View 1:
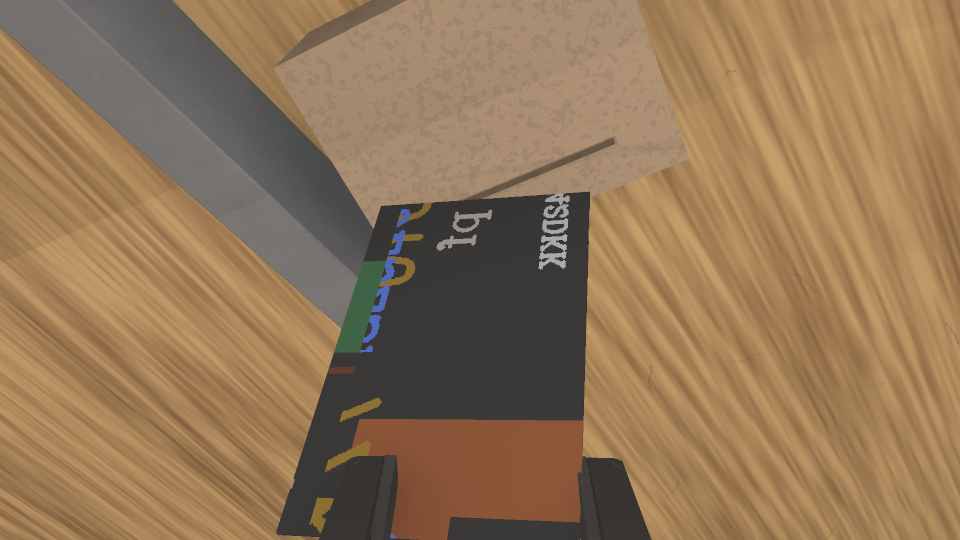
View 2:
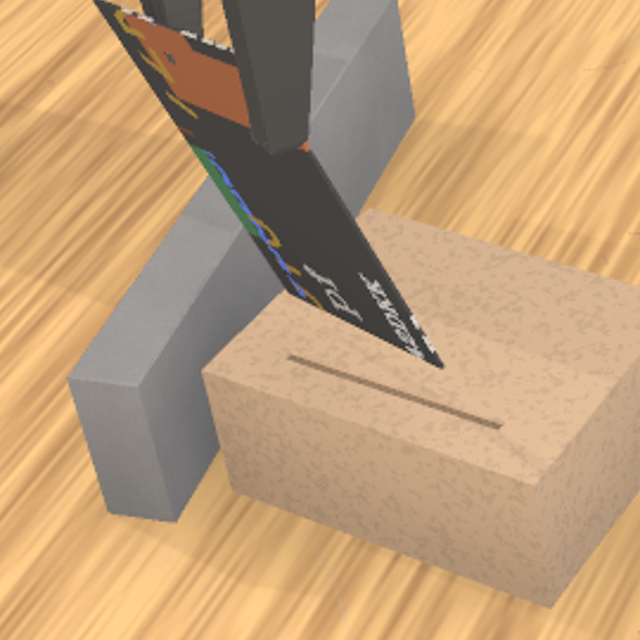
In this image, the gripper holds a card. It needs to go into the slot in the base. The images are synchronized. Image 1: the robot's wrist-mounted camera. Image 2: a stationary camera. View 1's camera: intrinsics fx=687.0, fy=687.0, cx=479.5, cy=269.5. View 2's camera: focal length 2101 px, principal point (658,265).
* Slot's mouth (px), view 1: (516,182)
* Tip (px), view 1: (482,199)
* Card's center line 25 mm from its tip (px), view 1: (468,273)
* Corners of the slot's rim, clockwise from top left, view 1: (425,216), (611,140), (613,145), (428,221)
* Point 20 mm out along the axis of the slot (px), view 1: (517,217)
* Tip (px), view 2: (364,329)
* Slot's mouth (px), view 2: (391,388)
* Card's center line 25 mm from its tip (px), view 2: (312,249)
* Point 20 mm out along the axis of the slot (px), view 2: (378,317)
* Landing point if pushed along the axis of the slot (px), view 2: (371,367)
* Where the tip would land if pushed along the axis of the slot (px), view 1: (483,181)
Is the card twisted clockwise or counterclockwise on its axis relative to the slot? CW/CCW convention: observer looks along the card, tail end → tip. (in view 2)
Clockwise
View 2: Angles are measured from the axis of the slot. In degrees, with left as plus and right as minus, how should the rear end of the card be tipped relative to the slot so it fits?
-17.1°
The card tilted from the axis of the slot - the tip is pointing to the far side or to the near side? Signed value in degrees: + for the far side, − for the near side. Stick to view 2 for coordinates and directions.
1.5
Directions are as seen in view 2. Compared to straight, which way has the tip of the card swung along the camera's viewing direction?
Away from the camera
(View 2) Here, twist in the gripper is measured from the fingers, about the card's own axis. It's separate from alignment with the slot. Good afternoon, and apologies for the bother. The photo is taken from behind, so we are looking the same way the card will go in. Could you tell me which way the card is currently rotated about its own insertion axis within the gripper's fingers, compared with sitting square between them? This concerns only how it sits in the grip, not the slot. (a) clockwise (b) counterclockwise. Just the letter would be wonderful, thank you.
b
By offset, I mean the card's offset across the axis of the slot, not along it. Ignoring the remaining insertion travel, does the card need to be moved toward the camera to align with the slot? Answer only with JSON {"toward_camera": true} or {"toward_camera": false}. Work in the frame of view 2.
{"toward_camera": true}
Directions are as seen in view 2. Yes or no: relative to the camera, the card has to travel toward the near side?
Yes
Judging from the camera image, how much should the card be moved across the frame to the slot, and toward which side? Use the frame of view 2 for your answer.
3.3 mm toward the right
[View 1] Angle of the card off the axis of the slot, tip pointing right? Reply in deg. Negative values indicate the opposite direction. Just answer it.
5.5
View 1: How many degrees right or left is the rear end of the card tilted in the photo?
5.5° left.
